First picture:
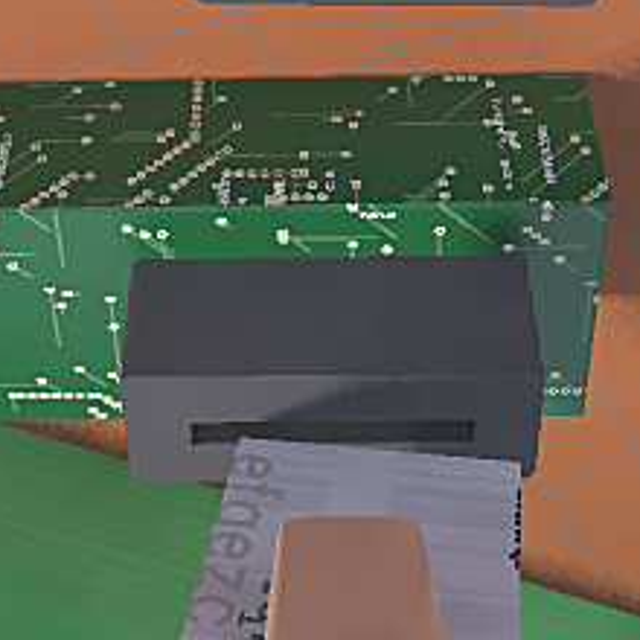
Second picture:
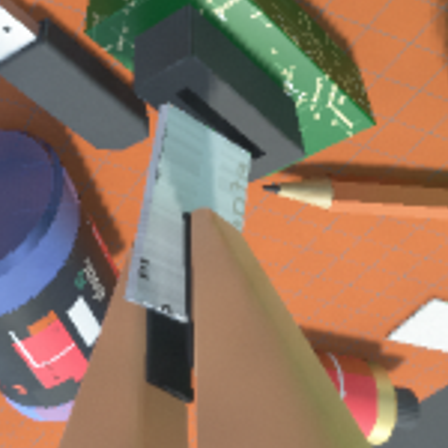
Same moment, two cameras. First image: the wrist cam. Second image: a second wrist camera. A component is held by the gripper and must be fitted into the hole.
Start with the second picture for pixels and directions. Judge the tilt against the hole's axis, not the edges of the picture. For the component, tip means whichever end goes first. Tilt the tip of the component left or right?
Left
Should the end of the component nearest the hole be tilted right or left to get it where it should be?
left
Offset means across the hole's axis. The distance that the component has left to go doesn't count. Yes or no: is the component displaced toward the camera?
Yes
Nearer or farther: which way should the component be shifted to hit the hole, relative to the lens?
Farther
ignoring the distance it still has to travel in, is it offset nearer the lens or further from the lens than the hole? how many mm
nearer the lens, 2.9 mm
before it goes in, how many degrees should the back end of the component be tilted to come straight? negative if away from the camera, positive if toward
+18°
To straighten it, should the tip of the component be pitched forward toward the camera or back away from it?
The tip should be pitched back away from the camera.
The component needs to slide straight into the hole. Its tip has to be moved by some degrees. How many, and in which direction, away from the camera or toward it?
18 degrees, away from the camera.
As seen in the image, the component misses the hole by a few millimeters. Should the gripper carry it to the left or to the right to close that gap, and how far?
To the right, 2.8 mm
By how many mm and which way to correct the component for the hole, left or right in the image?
2.8 mm right
